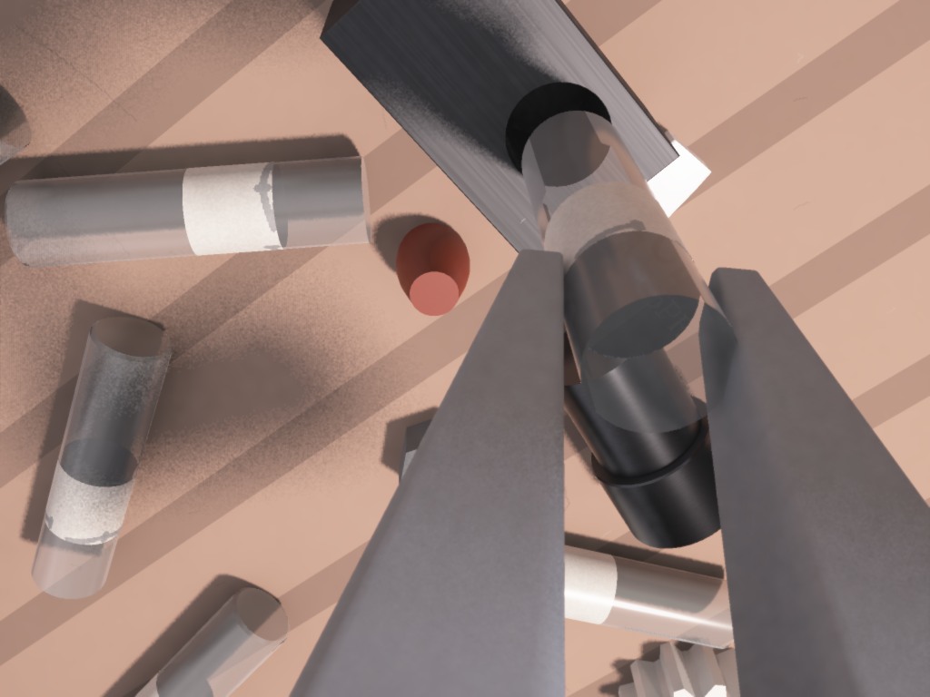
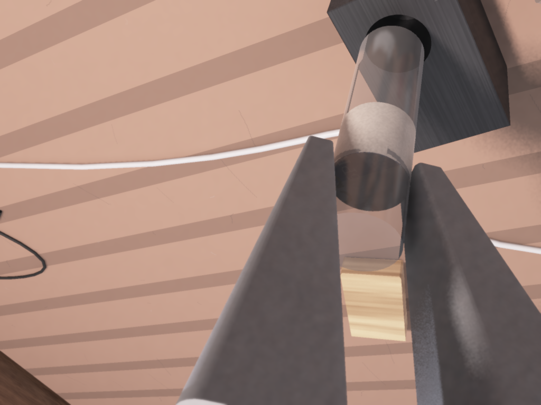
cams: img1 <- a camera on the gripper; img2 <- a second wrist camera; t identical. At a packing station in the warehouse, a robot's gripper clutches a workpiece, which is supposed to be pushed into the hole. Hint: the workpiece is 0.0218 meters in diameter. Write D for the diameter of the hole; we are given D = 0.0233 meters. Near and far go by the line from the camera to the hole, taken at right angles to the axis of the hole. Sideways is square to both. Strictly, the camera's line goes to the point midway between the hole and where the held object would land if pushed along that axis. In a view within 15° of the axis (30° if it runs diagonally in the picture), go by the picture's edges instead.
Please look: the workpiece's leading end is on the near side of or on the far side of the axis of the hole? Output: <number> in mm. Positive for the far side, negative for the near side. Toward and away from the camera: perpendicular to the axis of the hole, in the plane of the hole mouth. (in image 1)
2.8

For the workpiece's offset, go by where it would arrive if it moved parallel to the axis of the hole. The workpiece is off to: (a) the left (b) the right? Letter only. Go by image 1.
b

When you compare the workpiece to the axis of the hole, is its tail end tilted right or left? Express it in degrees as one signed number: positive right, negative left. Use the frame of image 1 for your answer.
0
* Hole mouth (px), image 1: [558, 135]
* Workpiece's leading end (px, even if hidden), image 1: [573, 160]
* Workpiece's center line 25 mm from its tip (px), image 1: [591, 203]
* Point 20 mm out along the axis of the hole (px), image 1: [571, 165]
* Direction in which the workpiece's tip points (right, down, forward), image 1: [-0.04, -0.48, 0.87]
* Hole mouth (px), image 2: [397, 44]
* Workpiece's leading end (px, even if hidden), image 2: [391, 53]
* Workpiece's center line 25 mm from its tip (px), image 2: [384, 95]
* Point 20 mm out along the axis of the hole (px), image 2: [392, 76]
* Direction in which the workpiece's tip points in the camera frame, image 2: [0.23, -0.70, 0.67]
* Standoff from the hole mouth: 9.9 mm
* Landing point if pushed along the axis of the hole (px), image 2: [394, 37]
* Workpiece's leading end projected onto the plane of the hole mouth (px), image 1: [566, 145]

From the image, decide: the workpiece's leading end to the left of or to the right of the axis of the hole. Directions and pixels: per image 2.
Left

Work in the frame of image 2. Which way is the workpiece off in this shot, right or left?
It's off to the left.
